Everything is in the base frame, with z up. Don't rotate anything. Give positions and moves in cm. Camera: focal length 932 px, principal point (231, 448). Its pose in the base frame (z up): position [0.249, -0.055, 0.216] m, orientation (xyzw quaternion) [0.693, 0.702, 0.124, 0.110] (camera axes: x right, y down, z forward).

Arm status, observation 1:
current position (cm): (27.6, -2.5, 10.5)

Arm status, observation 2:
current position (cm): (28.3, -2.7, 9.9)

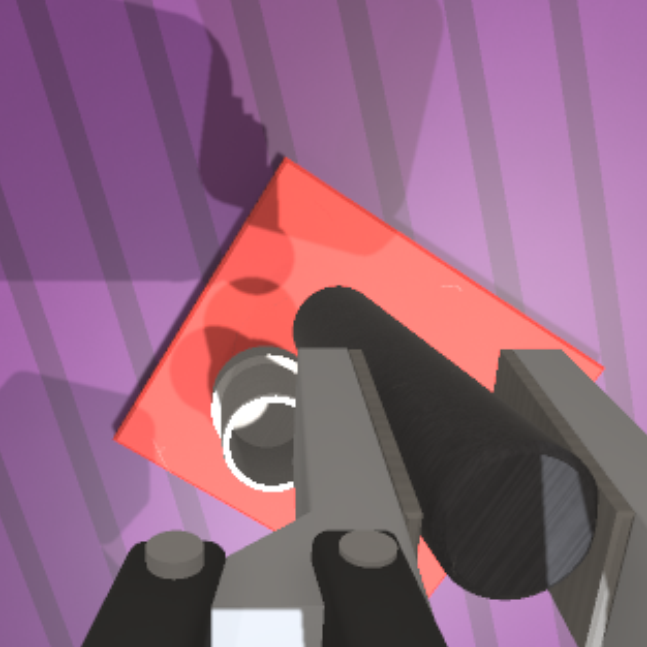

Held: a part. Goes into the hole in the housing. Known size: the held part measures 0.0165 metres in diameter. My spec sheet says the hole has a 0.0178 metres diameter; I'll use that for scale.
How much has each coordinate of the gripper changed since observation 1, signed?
(0.7, -0.2, -0.6)

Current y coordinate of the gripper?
-2.7

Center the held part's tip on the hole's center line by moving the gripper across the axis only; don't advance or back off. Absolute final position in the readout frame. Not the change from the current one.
(30.8, -3.8, 9.9)

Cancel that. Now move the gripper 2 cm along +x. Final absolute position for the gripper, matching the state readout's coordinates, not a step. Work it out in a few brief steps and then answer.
Now at (28.3, -2.7, 9.9)
Move by (2.0, 0.0, 0.0)
x: 28.3 + 2.0 = 30.3
y: -2.7 + 0.0 = -2.7
z: 9.9 + 0.0 = 9.9
So: (30.3, -2.7, 9.9)
